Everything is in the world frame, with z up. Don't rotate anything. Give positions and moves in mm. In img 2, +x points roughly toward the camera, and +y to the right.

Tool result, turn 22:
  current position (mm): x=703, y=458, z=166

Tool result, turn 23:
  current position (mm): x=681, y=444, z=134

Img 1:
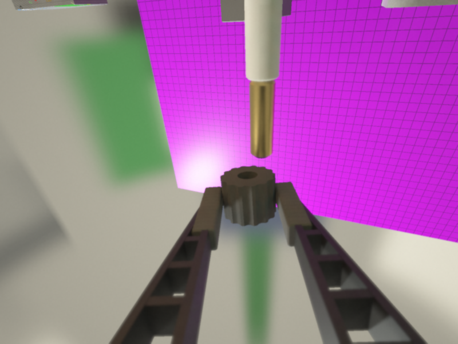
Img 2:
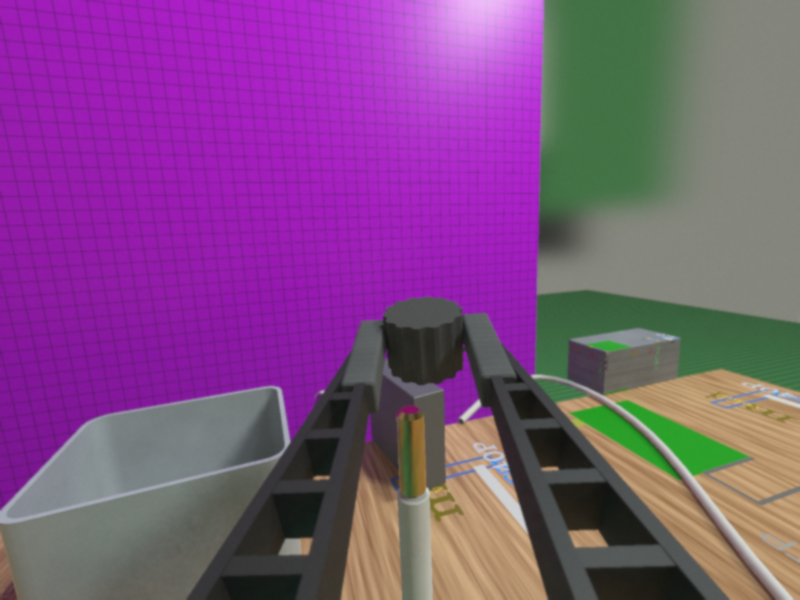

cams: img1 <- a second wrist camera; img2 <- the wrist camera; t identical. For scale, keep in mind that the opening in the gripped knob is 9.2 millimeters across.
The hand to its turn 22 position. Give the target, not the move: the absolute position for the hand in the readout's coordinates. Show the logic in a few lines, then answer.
Now at x=681, y=444, z=134
Move by x=22, y=14, z=32
x: 681 + 22 = 703
y: 444 + 14 = 458
z: 134 + 32 = 166
Final answer: x=703, y=458, z=166

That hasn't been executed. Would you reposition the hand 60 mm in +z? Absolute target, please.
x=681, y=444, z=194

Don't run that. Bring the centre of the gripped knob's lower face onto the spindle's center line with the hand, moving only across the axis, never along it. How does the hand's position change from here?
x=6, y=-5, z=0
